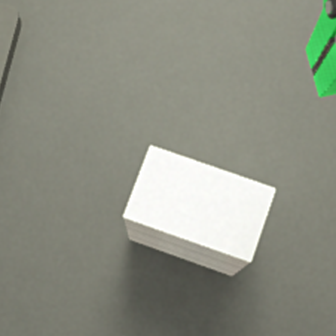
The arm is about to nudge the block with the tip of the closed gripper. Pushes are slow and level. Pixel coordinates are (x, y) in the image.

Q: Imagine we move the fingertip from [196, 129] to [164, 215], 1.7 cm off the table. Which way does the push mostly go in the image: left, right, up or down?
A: down

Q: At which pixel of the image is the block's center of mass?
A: [194, 216]

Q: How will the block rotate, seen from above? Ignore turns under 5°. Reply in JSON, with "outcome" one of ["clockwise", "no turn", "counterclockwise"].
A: {"outcome": "counterclockwise"}
